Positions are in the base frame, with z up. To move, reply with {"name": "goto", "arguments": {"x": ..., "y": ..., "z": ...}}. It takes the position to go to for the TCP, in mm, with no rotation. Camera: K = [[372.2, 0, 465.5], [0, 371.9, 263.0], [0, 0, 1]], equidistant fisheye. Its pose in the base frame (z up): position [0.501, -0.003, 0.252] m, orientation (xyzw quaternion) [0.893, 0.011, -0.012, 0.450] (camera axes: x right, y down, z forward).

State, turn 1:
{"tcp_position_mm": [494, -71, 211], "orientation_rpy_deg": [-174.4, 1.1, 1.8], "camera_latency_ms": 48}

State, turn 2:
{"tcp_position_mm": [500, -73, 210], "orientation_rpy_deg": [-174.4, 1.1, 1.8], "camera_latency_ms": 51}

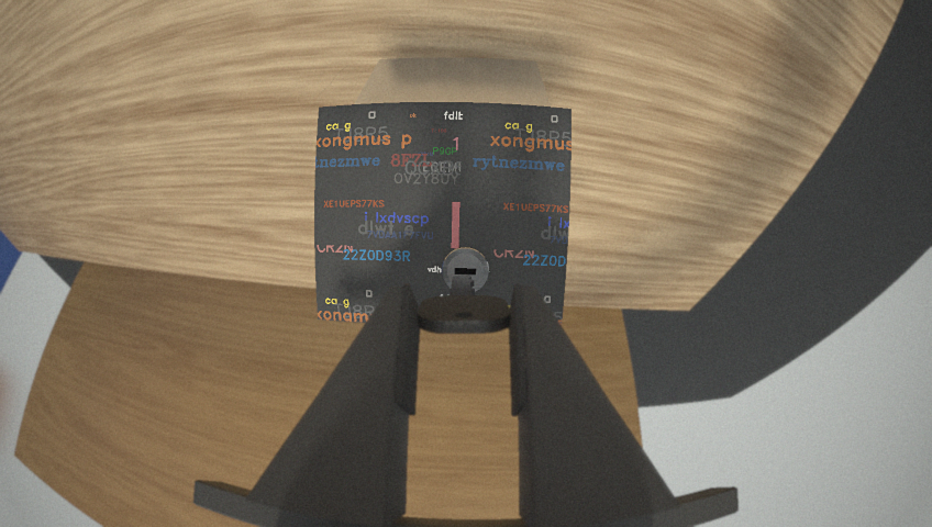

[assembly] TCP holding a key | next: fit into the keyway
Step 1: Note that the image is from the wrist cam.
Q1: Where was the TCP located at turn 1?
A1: [494, -71, 211]
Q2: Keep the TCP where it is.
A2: {"name": "goto", "arguments": {"x": 500, "y": -73, "z": 210}}
